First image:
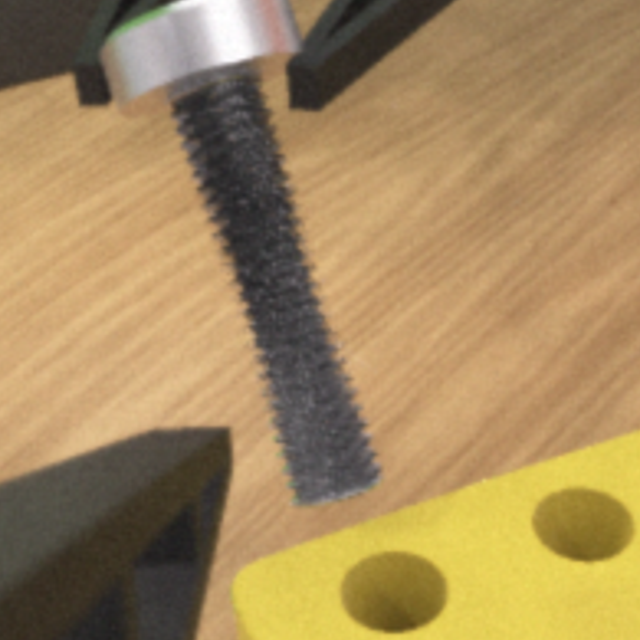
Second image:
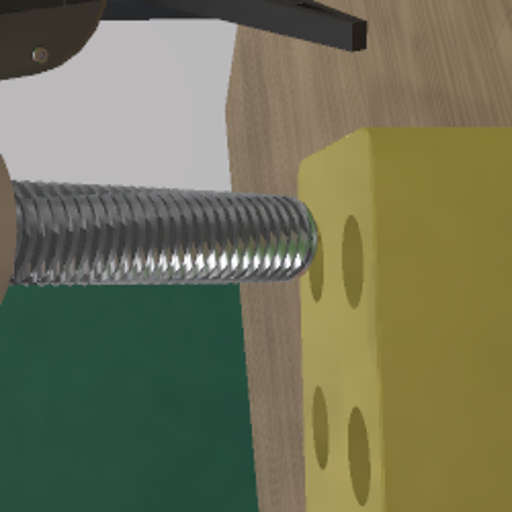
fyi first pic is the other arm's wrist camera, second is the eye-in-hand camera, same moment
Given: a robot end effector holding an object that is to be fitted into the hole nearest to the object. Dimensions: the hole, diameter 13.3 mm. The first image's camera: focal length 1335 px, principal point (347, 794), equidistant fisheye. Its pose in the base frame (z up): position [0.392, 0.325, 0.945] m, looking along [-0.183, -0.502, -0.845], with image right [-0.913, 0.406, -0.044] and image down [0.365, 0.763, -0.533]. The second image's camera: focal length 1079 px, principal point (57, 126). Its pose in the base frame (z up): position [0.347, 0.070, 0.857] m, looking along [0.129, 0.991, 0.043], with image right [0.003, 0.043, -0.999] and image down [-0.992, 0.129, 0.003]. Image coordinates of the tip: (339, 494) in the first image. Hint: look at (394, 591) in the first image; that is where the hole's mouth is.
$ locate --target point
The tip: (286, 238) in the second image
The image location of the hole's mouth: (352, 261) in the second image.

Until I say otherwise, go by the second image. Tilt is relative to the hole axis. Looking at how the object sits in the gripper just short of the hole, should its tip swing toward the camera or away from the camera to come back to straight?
Its tip should swing 38° toward the camera.
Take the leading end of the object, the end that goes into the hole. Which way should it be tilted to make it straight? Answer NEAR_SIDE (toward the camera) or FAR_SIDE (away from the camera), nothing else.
NEAR_SIDE
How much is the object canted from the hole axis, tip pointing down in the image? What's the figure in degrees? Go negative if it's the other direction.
0
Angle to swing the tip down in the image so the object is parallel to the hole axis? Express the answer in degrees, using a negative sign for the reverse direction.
0
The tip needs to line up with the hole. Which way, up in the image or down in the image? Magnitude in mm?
down, 3.2 mm
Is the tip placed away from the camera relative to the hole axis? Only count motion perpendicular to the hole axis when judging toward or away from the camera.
no
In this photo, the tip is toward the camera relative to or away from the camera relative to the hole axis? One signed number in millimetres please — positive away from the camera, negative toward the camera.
-8.3
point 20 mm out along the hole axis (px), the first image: (390, 473)
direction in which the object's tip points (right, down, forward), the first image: [0.28, 0.89, 0.35]
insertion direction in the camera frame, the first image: [0.04, 0.53, 0.85]
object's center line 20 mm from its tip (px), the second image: (176, 236)
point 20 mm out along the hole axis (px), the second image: (211, 261)
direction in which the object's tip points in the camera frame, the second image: [0.81, 0.07, 0.58]
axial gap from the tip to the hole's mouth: 10.6 mm
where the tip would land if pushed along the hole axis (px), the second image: (365, 238)
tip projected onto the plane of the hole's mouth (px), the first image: (343, 554)
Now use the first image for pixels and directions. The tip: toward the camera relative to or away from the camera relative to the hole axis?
away
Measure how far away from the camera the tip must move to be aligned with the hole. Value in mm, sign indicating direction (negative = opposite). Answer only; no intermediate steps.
-6.6
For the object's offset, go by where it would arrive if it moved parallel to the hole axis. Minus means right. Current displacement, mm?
6.0 mm
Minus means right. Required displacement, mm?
-6.0 mm
